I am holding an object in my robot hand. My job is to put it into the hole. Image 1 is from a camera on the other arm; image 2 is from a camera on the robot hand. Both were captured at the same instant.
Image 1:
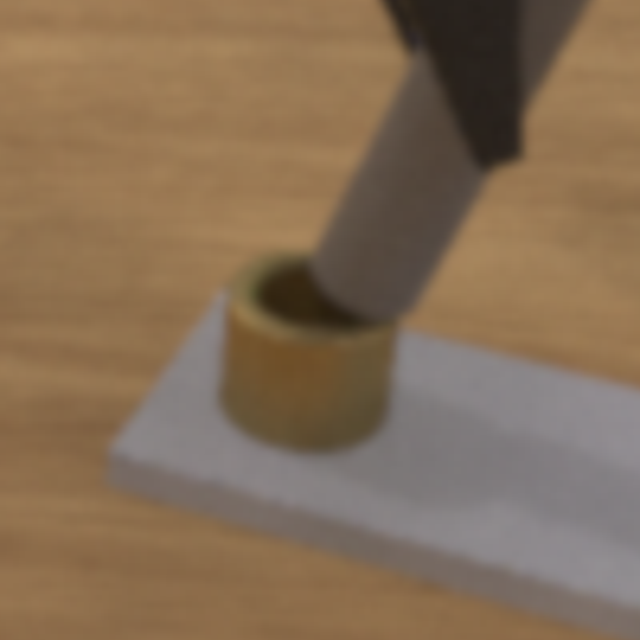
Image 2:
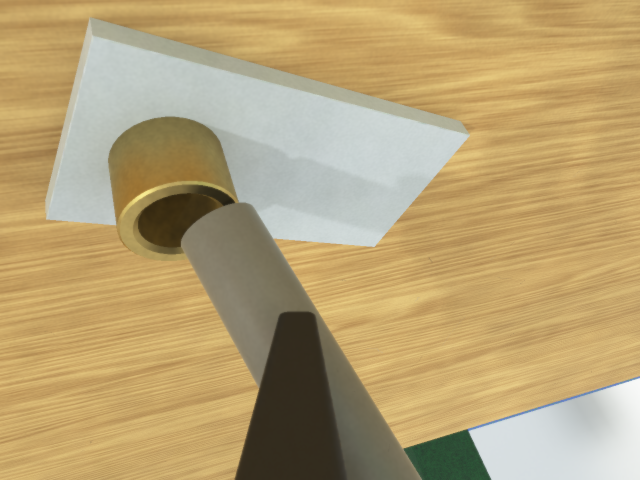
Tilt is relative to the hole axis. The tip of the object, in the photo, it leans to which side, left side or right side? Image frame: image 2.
left
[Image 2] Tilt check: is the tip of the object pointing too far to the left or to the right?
left
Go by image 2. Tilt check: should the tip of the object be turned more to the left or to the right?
right
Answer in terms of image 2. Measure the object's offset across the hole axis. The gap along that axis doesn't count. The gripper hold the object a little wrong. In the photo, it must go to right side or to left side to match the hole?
Left side
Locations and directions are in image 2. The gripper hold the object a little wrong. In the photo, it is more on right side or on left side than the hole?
Right side
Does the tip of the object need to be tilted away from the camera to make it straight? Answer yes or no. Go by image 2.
yes
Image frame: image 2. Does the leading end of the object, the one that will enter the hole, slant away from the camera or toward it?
toward
